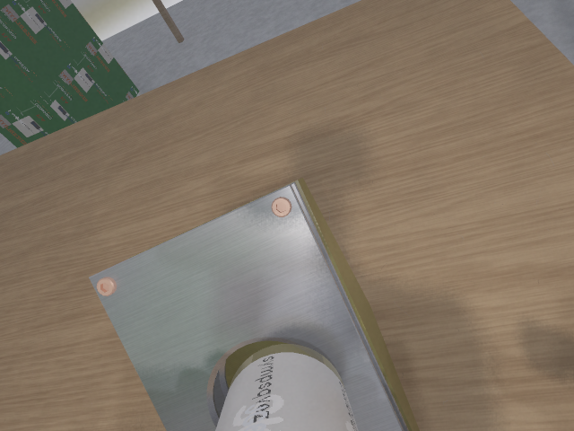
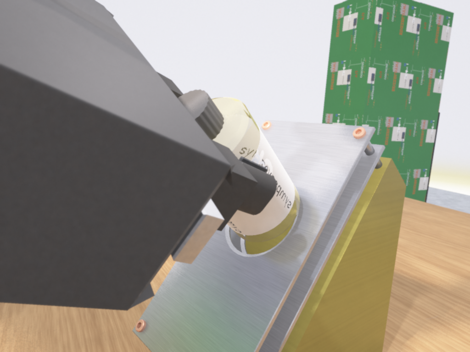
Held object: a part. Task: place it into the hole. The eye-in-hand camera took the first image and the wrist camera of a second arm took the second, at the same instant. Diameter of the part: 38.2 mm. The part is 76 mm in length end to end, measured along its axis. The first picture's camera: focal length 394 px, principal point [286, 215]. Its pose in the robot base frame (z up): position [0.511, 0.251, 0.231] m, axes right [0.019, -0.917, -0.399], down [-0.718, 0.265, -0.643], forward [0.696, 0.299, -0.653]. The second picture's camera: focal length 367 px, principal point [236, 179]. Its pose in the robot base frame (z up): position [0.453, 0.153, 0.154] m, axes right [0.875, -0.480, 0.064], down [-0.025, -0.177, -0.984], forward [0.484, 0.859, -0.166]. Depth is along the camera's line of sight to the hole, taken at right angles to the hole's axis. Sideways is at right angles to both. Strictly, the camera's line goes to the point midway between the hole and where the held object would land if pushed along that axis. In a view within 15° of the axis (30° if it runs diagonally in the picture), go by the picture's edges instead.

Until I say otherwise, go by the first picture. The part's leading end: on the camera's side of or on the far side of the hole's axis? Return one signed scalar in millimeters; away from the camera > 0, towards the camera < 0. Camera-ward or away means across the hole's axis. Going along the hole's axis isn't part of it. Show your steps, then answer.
The first picture: leading end at [286, 399], hole at [271, 400]
The second picture: leading end at [265, 210], hole at [260, 216]
Let g be the gap along the axis, d the offset away from the first picture's camera, and s the offset to the right in the first picture
s ≈ 4.9 mm
In the first picture it looks -1.6 mm out along the axis: 0.55 g + 0.83 d - 0.02 s = -1.6
In the second picture it looks -4.4 mm across the axis (down is positive): 0.94 d + 0.34 s = -4.4
Solving: g = 7.0 mm, d = -6.5 mm
Answer: -6.5

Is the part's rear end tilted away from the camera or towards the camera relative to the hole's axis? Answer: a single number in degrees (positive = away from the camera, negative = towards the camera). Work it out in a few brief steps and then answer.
If it were straight, the part would be seen about 33° from end-on
It's seen about 26° from end-on
Its rear end leans 33 - 26 = 7° towards the camera, so its leading end points away from the camera
Answer: -7

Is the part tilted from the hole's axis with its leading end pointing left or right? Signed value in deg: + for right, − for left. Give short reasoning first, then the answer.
Leading end at [286, 399]
10 mm back along its center line: [286, 416]
If it were straight, that would be at [283, 419]
The difference has a component of 2.9 px right
At about 3.35 px/mm, that's 2.9 / 3.35 = 0.9 mm
Its rear end leans asin(0.9 / 10) = 5° that way, so its leading end points left
Answer: -5
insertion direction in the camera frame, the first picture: [0.11, -0.13, 0.99]
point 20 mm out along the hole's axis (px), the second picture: [239, 197]
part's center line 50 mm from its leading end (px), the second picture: [219, 150]
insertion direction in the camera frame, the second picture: [0.57, 0.55, 0.62]
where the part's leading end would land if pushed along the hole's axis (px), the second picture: [272, 216]
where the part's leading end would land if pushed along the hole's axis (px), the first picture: [289, 387]
